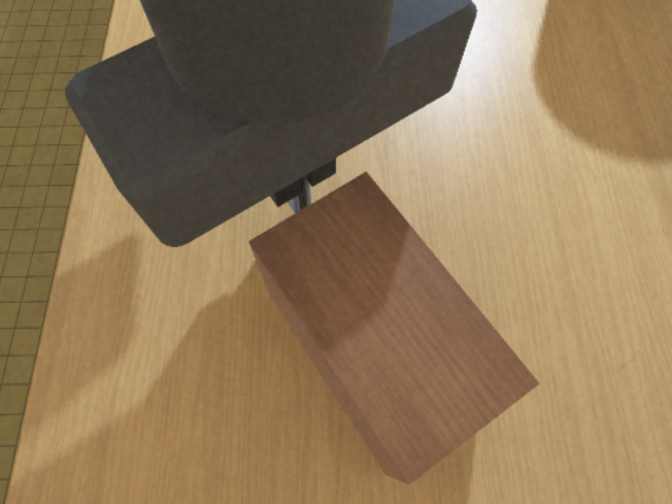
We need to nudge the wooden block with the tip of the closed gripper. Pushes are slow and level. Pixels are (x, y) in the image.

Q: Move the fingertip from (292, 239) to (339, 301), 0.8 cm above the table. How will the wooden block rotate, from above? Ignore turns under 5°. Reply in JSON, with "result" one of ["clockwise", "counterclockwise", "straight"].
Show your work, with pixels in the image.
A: In the image, it goes mostly down.
The center of mass is at (376, 330). Projected to the push's height, it's at (371, 343).
The push's line passes through the center of mass.
Pushing down, through the center of mass, slides it with almost no turn.
Answer: {"result": "straight"}
